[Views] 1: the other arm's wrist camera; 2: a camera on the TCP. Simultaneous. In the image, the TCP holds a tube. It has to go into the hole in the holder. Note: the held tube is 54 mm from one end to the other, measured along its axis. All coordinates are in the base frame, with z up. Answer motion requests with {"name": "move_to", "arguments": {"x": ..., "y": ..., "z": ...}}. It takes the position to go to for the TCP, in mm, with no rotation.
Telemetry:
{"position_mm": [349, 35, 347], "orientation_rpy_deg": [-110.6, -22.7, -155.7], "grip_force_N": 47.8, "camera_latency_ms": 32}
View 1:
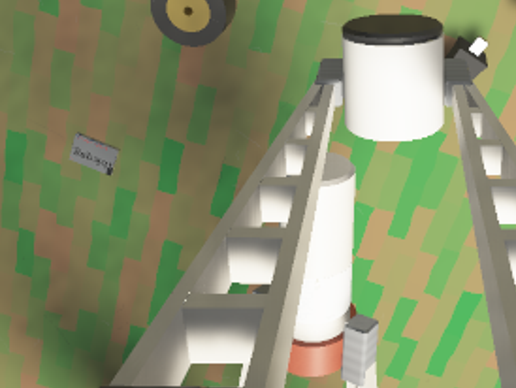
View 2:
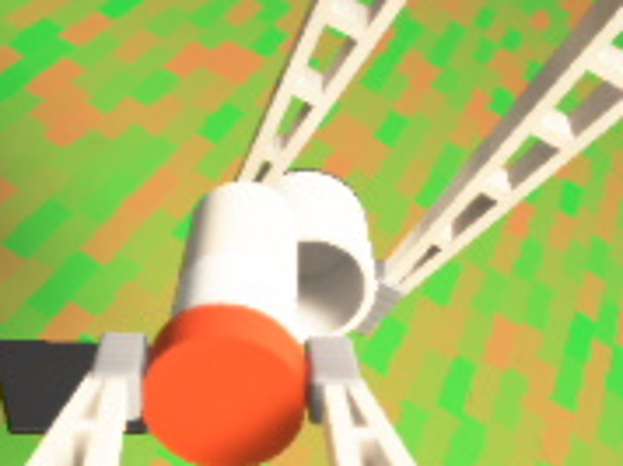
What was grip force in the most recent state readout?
47.8 N
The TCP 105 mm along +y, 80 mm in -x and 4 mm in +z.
{"name": "move_to", "arguments": {"x": 269, "y": 140, "z": 351}}
